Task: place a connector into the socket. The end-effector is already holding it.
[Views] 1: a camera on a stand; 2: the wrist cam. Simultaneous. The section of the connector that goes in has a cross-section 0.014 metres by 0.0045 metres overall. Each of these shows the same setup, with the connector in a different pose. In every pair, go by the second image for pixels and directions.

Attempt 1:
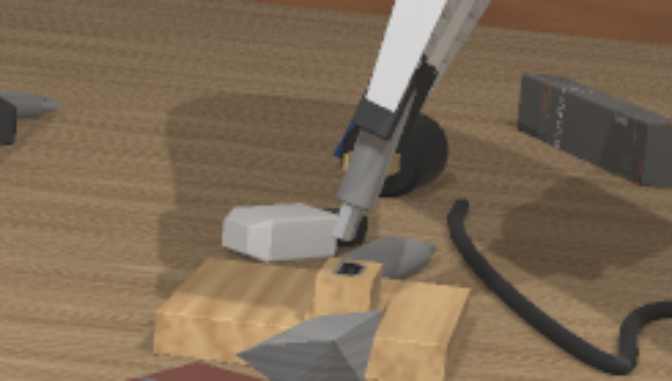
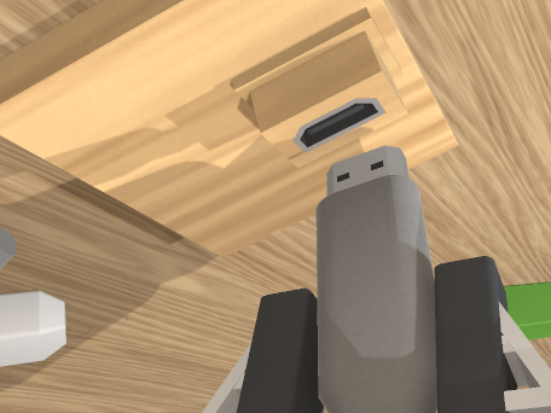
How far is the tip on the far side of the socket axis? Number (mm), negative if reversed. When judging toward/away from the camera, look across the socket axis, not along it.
2.0
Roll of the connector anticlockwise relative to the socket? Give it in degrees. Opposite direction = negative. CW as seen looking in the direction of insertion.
-1
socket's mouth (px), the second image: x=336, y=123
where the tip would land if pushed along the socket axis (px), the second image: x=350, y=125
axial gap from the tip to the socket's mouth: 8.4 mm

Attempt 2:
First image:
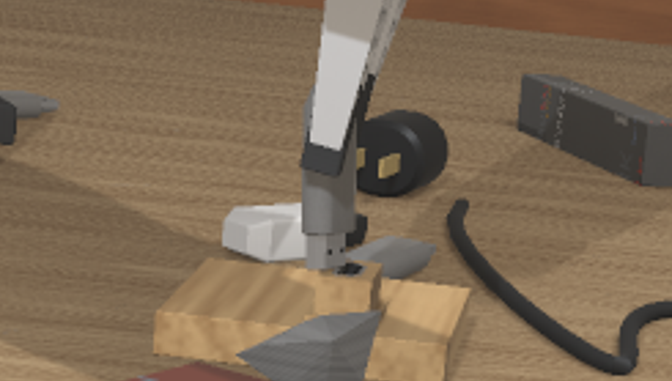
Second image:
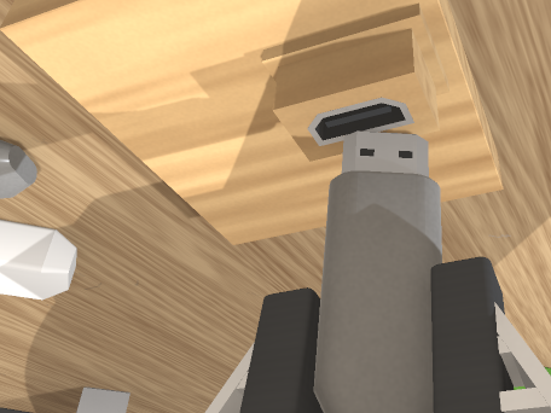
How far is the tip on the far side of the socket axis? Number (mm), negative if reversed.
4.1
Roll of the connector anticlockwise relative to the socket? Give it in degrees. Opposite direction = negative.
-24
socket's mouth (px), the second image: x=357, y=120
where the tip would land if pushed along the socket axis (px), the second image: x=385, y=136
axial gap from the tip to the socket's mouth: 0.5 mm

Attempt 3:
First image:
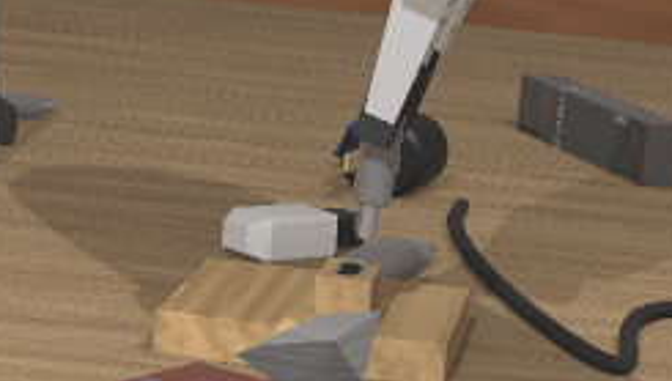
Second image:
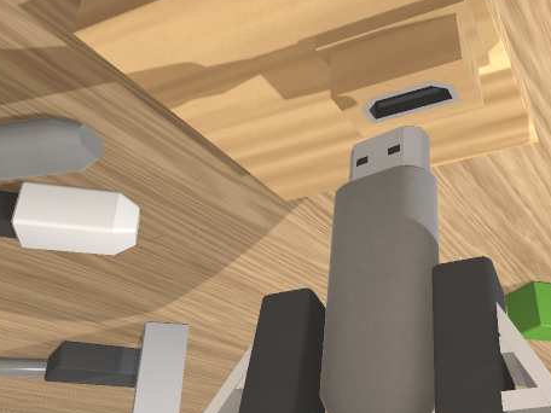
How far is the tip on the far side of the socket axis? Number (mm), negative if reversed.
-1.2
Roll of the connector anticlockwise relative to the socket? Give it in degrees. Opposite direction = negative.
11
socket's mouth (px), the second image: x=408, y=101
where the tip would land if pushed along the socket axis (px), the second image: x=383, y=98
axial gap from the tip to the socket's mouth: 8.6 mm

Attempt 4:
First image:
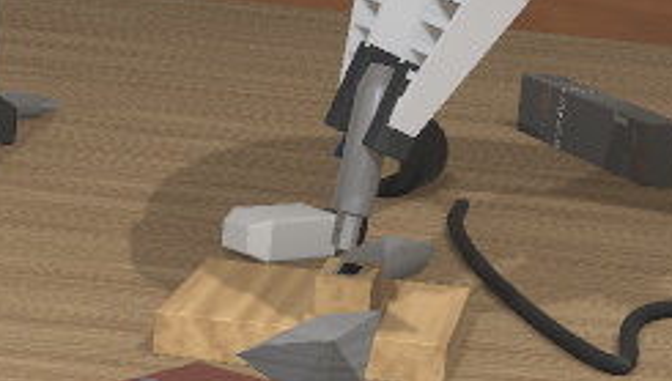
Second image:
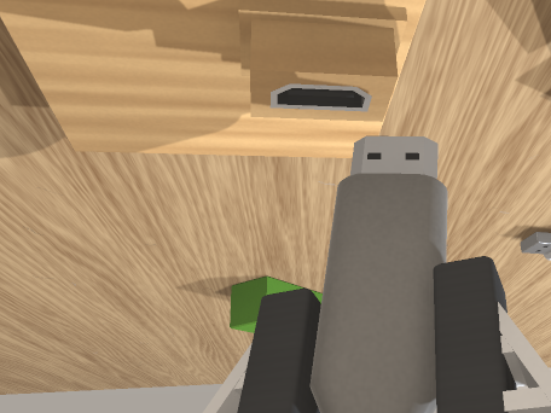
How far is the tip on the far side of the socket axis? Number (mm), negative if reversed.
3.1
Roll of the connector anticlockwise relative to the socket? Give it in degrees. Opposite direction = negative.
15
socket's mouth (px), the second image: x=321, y=97
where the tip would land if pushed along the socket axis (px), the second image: x=392, y=103
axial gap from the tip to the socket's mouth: 7.9 mm

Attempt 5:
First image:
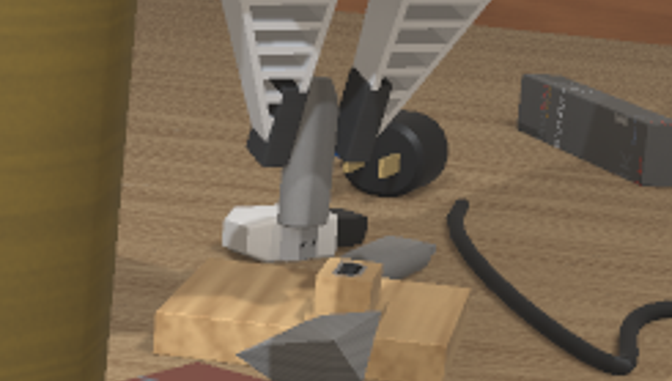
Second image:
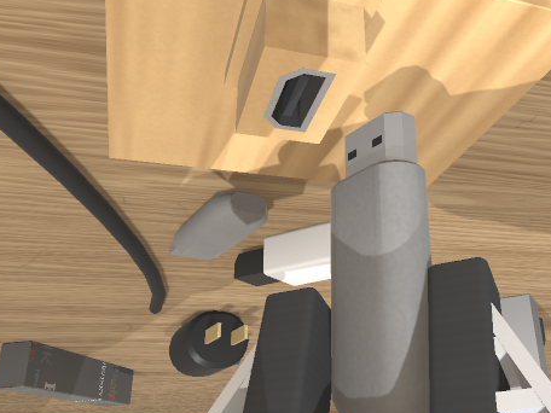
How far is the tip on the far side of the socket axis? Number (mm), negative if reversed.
7.5
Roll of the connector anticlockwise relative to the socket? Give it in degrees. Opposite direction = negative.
-19
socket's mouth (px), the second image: x=295, y=101
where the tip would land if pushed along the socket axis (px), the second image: x=374, y=125
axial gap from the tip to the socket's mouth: 0.5 mm
